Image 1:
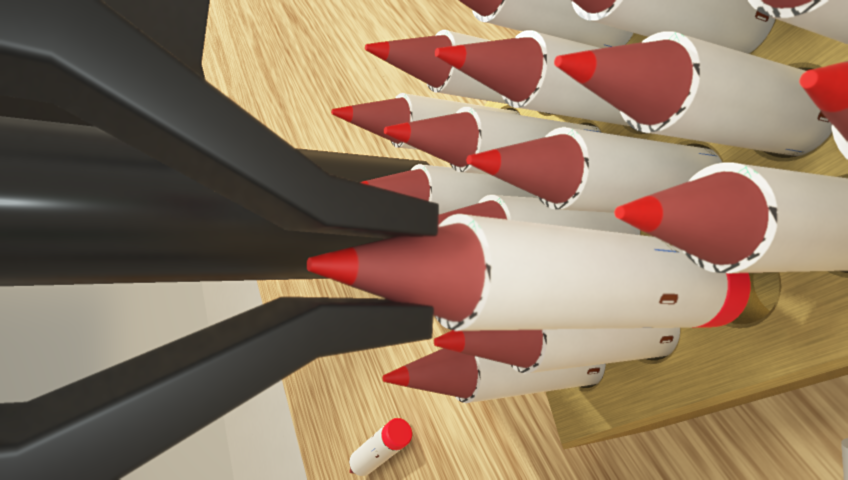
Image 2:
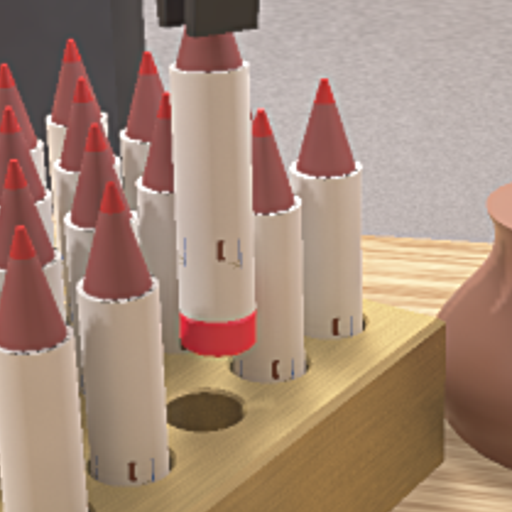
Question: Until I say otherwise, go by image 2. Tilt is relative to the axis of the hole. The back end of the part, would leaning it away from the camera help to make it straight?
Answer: No
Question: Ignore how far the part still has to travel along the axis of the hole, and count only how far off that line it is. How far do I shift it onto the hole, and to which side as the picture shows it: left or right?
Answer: 5 mm to the left
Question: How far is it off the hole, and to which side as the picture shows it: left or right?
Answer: 5 mm to the right
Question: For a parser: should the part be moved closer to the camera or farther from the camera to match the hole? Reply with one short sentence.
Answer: It should be moved closer to the camera.
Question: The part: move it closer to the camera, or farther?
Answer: Closer
